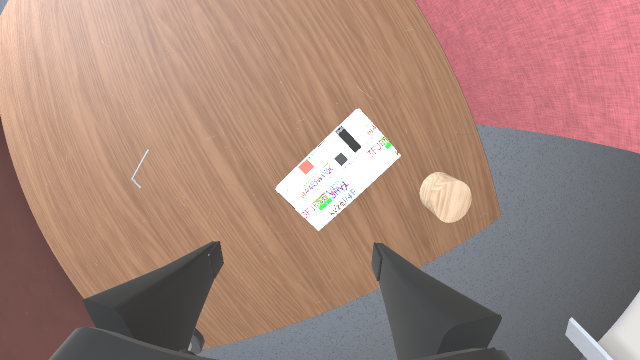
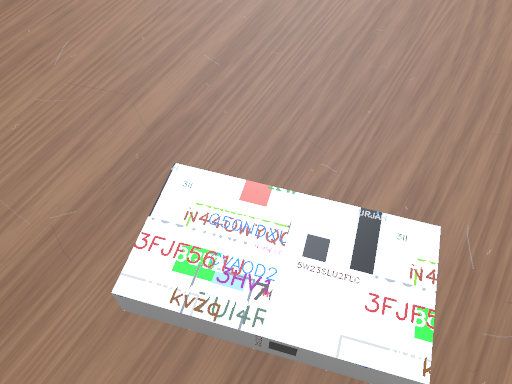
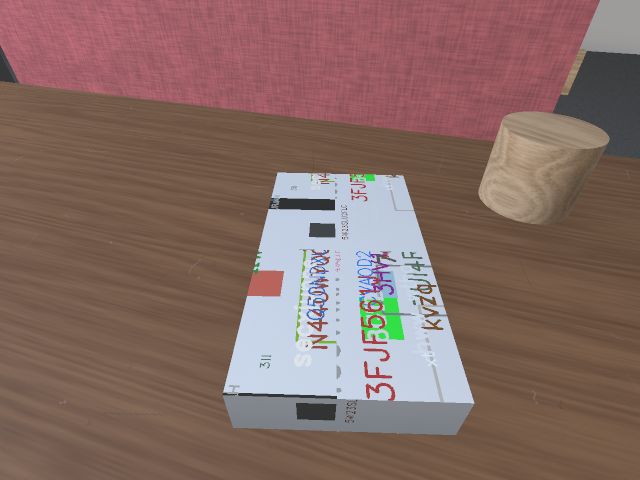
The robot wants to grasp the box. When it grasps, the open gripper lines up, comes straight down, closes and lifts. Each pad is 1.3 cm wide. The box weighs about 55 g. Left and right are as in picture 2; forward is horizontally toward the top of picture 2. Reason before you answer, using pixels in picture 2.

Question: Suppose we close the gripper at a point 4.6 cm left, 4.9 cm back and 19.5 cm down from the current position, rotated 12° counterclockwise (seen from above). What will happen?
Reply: Open fingertips: (103, 247) and (195, 365)
Their height above the table: 1.1 cm
Way in: clear.
The fingers overlap it by 1.0 cm from their tips.
They meet a corner or a slope.
That's too steep for friction to hold.
Answer: It slips out as the fingers close.
